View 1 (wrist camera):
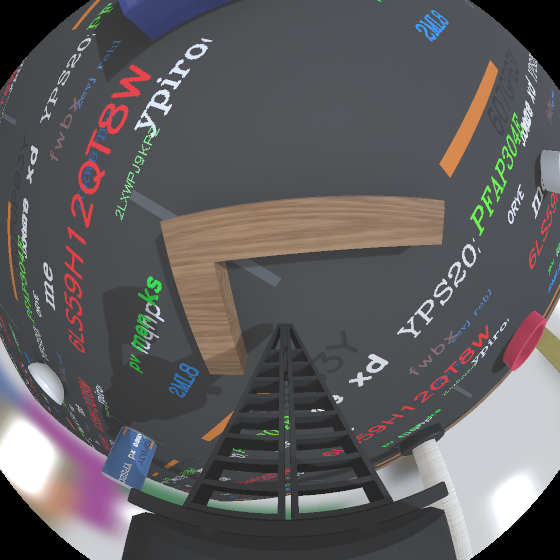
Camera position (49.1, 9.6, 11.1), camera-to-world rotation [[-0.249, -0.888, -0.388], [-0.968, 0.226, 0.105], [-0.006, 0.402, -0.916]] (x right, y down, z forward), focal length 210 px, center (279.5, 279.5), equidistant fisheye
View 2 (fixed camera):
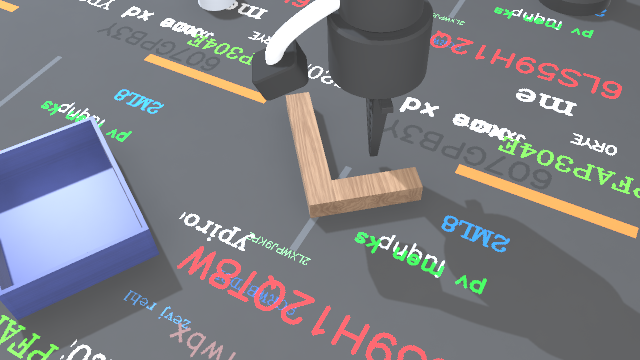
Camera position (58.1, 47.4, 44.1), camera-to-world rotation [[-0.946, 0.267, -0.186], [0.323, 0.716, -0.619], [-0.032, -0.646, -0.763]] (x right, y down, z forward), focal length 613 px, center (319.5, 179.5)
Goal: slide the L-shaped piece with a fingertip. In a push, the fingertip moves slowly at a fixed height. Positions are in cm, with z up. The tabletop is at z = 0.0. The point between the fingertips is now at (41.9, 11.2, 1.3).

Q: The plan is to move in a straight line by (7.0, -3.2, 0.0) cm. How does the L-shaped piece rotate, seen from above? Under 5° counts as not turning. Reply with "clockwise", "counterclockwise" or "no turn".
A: counterclockwise
